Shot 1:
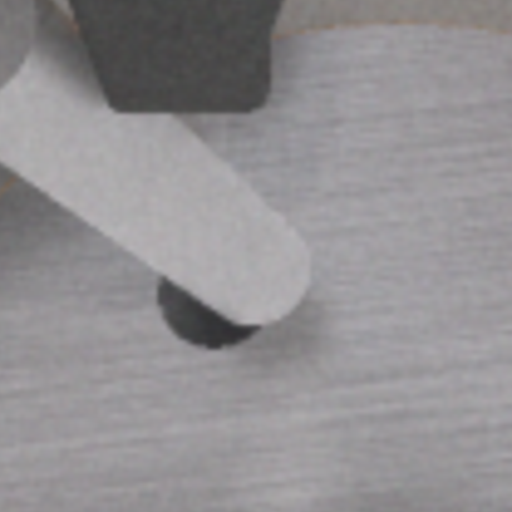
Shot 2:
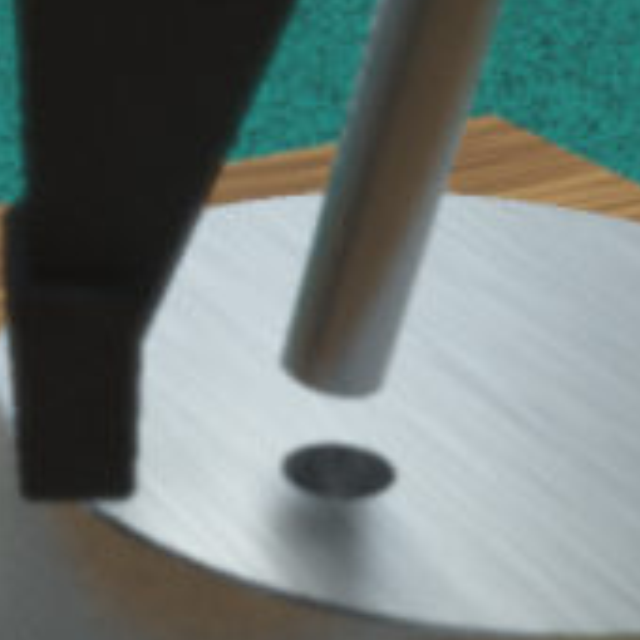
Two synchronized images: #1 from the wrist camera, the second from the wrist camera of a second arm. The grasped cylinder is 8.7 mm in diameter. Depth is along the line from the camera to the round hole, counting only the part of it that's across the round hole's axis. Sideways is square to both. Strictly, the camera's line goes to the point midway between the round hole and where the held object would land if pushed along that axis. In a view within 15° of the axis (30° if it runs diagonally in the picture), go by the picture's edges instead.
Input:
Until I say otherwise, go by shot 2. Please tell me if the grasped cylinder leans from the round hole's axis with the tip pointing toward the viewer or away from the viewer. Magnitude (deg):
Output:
Away, 1 deg
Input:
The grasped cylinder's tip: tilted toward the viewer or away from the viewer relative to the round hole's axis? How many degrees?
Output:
Away, 1 deg
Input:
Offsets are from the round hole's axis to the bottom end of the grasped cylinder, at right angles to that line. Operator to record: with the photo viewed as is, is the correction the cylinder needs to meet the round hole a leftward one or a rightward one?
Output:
Rightward
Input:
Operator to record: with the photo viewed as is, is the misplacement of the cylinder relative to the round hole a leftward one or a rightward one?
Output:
Leftward
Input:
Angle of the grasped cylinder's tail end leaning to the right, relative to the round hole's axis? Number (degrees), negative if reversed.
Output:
+9
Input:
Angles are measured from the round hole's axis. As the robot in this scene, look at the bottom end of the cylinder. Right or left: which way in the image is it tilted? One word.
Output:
left
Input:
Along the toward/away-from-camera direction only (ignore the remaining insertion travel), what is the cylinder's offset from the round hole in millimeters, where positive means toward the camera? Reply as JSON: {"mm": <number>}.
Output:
{"mm": -3.7}
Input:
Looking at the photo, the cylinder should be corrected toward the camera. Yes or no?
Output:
Yes
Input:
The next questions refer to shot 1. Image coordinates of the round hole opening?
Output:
(216, 292)
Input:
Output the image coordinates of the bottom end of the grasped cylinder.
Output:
(255, 270)
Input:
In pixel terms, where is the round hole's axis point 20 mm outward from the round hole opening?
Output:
(179, 209)
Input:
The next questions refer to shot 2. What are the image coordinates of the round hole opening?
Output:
(338, 470)
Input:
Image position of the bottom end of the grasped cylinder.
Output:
(331, 370)
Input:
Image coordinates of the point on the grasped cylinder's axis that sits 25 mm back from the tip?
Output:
(418, 75)
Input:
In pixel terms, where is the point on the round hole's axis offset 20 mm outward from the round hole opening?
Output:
(364, 239)
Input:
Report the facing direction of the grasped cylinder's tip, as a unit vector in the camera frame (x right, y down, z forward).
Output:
[-0.18, 0.79, 0.58]
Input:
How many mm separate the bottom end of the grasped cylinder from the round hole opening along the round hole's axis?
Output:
7.0 mm
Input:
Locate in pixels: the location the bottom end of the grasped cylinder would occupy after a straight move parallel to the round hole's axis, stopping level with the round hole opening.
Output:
(323, 446)
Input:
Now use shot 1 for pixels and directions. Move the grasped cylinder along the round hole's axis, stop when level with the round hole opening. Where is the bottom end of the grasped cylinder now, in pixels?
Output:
(266, 296)
